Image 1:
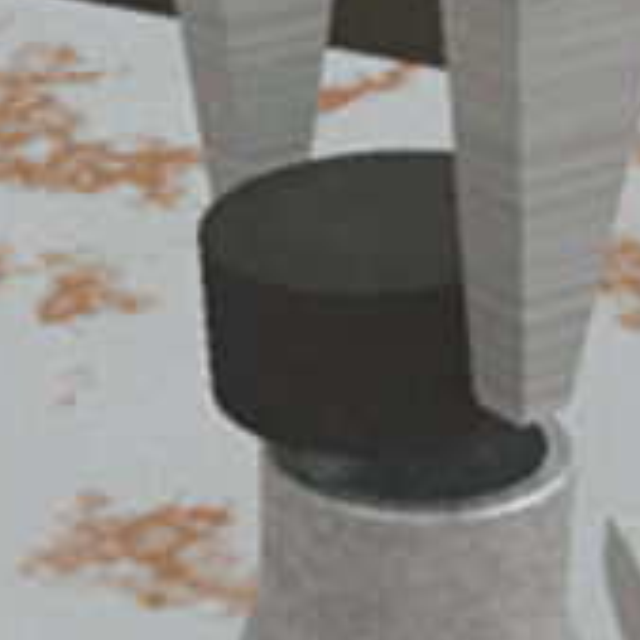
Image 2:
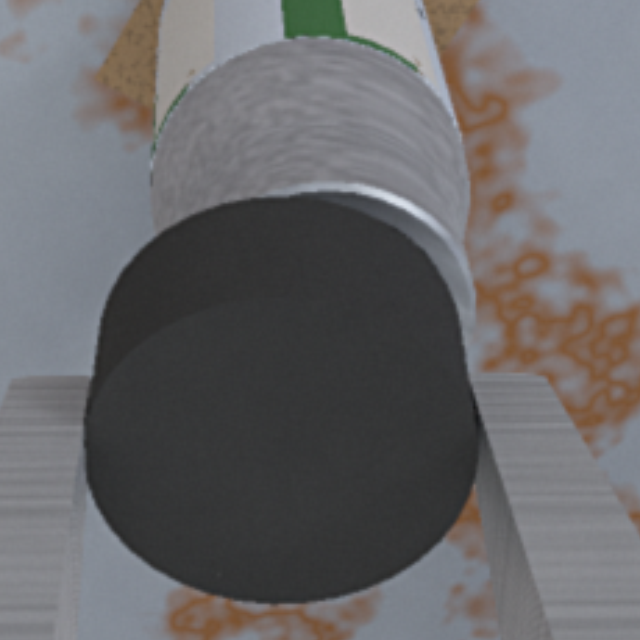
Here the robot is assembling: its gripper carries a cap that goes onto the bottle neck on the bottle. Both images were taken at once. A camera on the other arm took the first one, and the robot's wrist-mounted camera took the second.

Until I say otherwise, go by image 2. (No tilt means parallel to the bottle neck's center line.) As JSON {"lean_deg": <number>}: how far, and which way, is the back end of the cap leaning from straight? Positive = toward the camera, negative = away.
{"lean_deg": -3}
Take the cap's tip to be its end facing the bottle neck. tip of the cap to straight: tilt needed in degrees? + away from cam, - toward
+3°
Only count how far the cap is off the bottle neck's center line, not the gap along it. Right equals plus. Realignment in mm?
4 mm
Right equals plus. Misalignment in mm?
-4 mm
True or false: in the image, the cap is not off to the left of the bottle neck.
False
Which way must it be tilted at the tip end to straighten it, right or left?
left
